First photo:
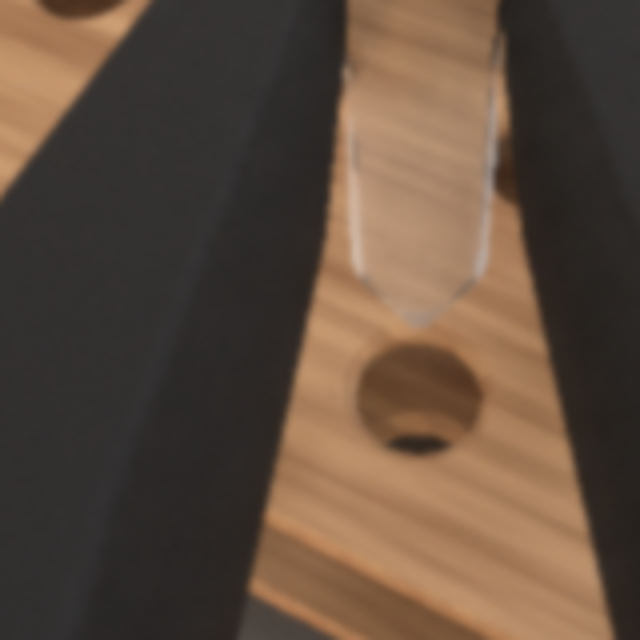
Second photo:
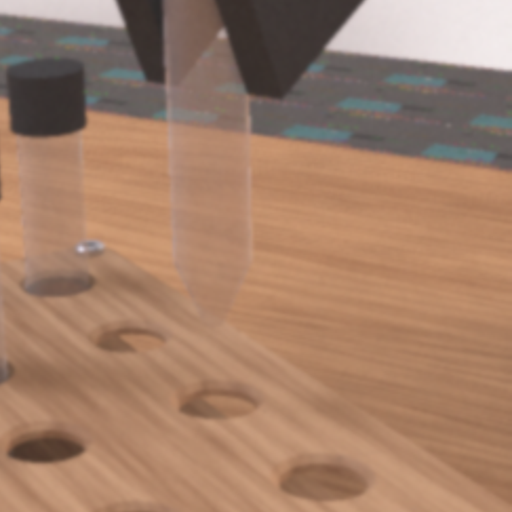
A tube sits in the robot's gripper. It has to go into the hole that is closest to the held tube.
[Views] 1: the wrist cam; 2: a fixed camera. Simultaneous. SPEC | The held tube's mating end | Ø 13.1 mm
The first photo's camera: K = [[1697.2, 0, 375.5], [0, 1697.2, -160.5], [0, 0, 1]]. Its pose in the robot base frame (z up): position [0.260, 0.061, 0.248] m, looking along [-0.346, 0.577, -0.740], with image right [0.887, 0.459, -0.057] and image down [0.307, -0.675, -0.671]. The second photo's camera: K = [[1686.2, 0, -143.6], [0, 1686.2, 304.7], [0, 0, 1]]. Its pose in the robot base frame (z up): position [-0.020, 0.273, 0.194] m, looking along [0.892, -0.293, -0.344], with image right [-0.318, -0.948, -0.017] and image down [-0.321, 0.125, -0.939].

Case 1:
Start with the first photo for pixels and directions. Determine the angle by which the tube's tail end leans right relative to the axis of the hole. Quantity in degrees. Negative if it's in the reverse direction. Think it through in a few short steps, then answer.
Tip at [418, 313]
30 mm back along its center line: [420, 132]
If it were straight, that would be at [418, 133]
The difference has a component of 2.1 px right
At about 11.27 px/mm, that's 2.1 / 11.27 = 0.2 mm
Its tail end leans asin(0.2 / 30) = 0° that way
Final answer: 0
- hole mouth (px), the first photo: [418, 388]
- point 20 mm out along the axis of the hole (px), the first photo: [418, 286]
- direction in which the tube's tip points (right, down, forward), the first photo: [0.01, 0.73, 0.69]
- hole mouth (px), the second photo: [216, 399]
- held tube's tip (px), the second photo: [214, 323]
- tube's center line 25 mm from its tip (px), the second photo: [210, 186]
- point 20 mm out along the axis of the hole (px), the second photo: [214, 293]
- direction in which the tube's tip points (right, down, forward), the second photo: [0.10, 0.92, 0.37]
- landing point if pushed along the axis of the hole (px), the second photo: [216, 399]
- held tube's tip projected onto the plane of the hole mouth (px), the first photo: [418, 386]
